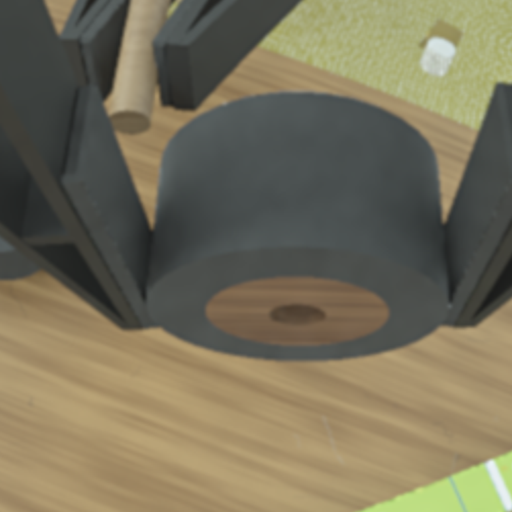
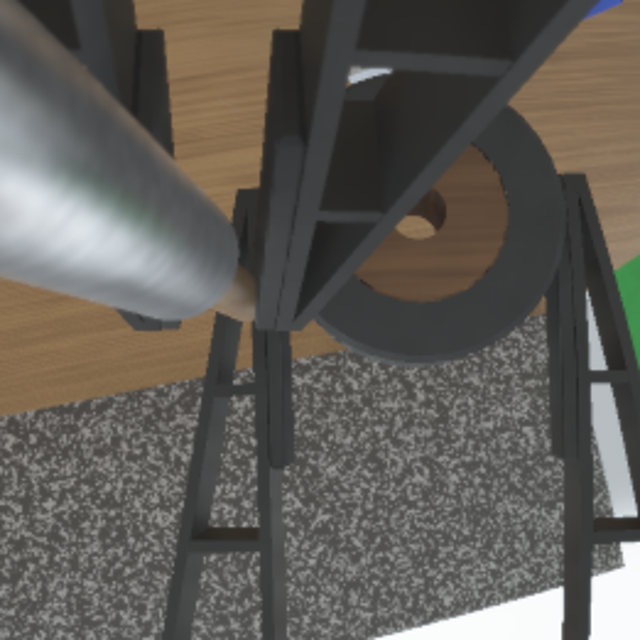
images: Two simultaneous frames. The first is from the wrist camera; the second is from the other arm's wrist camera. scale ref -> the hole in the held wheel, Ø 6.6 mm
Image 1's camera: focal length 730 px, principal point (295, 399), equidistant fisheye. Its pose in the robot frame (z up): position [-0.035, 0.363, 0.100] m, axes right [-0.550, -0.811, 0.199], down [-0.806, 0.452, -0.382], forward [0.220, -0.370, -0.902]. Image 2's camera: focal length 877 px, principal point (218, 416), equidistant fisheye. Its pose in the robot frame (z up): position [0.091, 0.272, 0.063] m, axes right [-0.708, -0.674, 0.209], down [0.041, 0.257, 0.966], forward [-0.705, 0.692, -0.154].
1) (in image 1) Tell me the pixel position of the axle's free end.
(129, 122)
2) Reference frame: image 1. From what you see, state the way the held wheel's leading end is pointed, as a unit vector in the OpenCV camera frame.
[0.01, -0.97, 0.26]
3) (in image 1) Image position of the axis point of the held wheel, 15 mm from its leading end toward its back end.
(297, 281)
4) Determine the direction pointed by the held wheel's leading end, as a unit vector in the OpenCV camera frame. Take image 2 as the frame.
[-0.19, 0.03, -0.98]
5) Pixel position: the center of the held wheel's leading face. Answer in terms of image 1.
(299, 173)
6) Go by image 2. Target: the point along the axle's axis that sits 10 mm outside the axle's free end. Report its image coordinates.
(258, 306)
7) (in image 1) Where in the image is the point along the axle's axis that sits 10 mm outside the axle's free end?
(118, 195)
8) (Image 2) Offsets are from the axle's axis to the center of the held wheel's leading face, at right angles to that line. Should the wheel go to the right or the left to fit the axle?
It should go to the left.
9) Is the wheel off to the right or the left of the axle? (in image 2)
It's off to the right.
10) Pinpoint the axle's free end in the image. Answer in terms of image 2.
(246, 299)
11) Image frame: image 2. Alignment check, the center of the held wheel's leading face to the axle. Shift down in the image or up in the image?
down
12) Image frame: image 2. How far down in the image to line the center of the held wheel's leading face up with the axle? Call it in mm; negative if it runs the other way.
10.1
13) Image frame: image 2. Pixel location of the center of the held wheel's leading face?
(417, 210)
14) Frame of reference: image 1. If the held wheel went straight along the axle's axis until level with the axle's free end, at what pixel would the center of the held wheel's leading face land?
(299, 163)
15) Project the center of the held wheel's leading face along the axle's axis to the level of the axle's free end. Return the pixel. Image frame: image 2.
(418, 208)
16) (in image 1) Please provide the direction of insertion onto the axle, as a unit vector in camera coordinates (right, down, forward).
[0.02, -0.97, 0.25]
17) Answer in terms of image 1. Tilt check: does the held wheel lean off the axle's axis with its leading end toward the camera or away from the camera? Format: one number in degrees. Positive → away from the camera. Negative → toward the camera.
0.8
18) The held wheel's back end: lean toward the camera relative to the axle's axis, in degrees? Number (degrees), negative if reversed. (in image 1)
0.8
